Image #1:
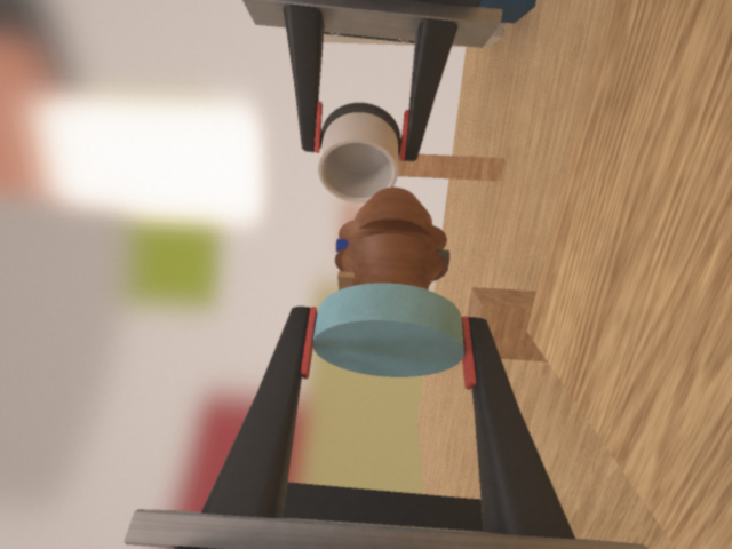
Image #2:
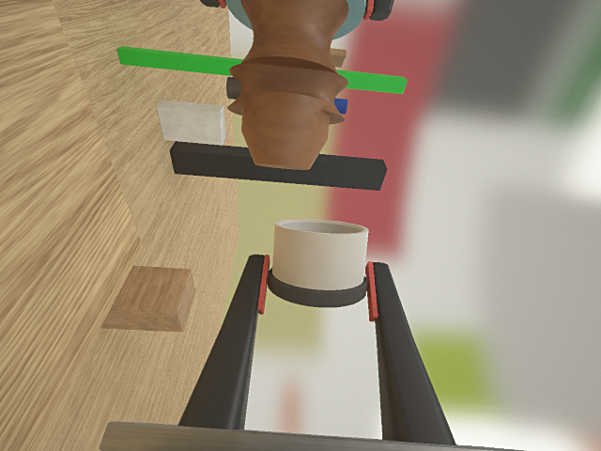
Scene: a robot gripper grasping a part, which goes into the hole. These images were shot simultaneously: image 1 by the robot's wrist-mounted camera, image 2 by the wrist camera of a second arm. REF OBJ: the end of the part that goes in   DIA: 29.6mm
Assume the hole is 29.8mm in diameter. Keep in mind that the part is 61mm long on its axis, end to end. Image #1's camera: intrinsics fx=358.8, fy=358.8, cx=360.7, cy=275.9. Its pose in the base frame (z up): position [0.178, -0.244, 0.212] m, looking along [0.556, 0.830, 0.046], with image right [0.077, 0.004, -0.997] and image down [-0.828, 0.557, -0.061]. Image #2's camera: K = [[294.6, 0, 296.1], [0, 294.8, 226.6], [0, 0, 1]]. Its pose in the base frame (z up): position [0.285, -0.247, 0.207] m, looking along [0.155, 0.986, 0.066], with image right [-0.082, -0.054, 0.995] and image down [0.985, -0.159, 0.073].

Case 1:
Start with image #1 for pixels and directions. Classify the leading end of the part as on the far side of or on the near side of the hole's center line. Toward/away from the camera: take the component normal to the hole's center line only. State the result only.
near side
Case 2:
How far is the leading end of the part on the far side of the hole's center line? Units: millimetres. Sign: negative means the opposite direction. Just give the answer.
-3
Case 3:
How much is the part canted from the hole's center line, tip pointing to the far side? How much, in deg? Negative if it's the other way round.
-1
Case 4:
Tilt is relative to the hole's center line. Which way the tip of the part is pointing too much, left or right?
It points too much to the right.
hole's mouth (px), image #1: [357, 174]
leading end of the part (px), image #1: [393, 205]
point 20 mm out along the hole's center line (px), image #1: [354, 207]
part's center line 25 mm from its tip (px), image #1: [391, 256]
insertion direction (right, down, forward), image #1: [0.06, -0.83, 0.56]
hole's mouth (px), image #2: [321, 225]
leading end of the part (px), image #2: [282, 167]
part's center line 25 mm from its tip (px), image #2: [288, 91]
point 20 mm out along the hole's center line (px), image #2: [325, 170]
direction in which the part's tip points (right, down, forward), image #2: [-0.09, 0.99, 0.14]
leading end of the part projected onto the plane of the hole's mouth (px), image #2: [279, 224]
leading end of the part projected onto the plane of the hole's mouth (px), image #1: [394, 171]
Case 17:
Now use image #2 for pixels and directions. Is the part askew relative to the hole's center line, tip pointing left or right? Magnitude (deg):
1° left
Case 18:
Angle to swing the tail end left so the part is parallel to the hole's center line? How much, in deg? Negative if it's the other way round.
+1
